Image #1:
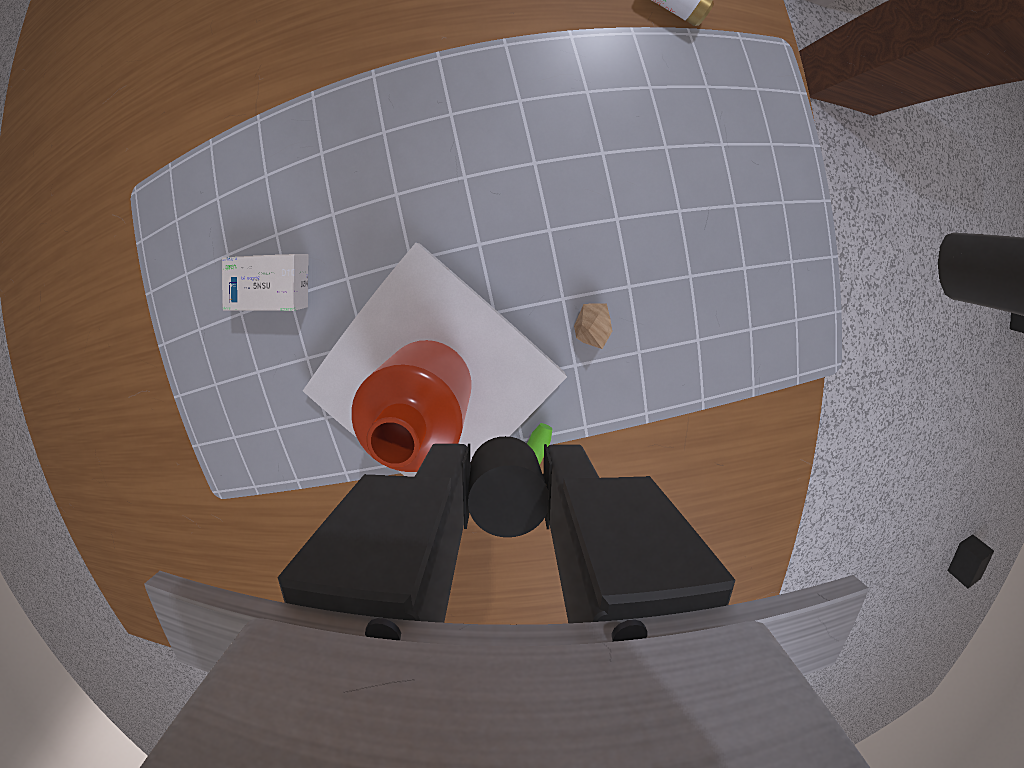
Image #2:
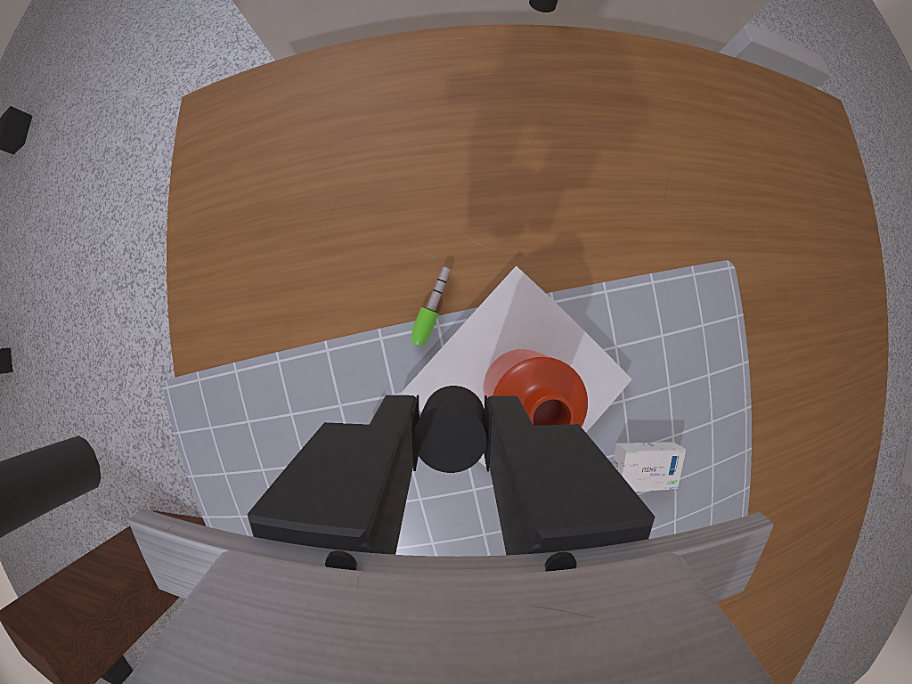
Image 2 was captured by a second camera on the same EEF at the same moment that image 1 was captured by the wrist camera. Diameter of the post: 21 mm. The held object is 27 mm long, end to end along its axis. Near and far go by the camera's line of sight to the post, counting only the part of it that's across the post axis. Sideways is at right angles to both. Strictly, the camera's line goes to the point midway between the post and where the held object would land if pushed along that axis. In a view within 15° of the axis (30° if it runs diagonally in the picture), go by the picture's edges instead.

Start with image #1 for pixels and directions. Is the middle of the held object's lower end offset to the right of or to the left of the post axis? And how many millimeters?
right, 41.9 mm
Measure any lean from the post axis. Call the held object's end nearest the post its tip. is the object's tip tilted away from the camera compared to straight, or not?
yes
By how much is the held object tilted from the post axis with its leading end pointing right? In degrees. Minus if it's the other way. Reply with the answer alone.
-1.1
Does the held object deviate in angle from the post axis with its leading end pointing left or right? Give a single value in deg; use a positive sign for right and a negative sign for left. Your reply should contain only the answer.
-1.1
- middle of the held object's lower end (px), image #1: (504, 468)
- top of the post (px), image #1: (392, 443)
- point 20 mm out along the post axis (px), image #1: (378, 467)
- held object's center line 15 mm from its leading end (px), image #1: (506, 486)
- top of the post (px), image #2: (552, 418)
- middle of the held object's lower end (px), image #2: (454, 414)
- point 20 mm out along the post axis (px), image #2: (564, 431)
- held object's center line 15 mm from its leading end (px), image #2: (451, 427)
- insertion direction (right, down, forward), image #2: [0.01, -0.05, 1.00]
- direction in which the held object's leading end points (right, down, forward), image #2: [0.05, -0.13, 0.99]
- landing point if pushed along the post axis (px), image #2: (454, 409)
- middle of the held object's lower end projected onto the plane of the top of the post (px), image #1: (504, 455)
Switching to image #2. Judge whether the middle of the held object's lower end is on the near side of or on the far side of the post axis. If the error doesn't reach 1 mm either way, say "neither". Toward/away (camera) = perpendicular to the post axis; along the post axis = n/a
near side
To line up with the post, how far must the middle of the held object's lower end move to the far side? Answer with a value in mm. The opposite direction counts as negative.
23.6
